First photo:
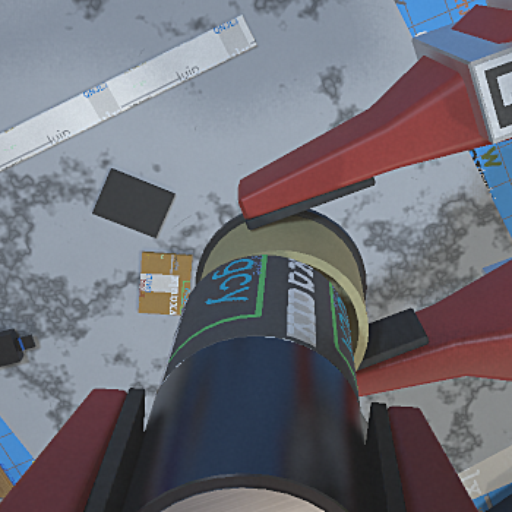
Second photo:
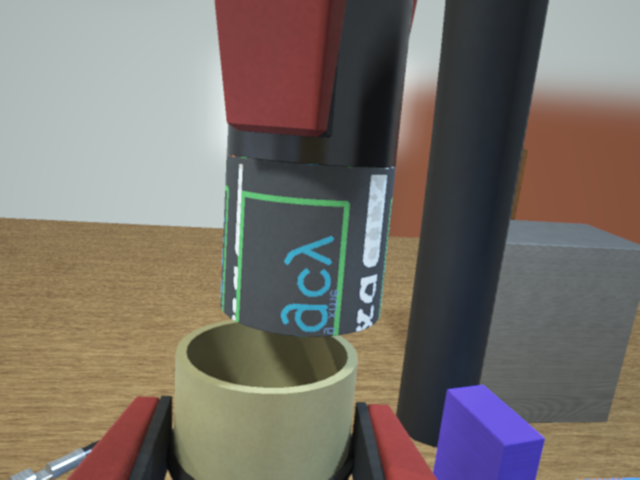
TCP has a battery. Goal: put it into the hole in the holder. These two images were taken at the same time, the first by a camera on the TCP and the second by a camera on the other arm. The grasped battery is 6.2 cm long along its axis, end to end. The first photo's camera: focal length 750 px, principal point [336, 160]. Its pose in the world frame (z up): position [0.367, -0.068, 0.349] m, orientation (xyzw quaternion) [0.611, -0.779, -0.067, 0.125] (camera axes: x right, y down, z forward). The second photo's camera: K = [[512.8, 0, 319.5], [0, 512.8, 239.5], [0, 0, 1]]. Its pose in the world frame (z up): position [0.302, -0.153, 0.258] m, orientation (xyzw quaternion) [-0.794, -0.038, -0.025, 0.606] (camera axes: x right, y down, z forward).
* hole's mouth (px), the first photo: [279, 333]
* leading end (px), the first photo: [264, 332]
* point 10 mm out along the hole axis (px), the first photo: [278, 358]
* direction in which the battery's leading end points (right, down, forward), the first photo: [-0.05, -0.28, 0.96]
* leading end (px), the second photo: [300, 307]
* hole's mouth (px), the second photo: [268, 349]
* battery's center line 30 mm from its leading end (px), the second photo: [311, 162]
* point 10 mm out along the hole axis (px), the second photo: [271, 303]
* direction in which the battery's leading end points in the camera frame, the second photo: [-0.08, 0.98, 0.20]
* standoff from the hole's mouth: 9.4 mm
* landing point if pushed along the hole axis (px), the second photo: [297, 349]
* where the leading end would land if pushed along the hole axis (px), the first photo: [266, 309]
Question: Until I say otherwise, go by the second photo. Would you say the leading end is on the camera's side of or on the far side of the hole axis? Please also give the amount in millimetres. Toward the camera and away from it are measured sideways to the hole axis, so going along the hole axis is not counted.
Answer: far side, 0.7 mm
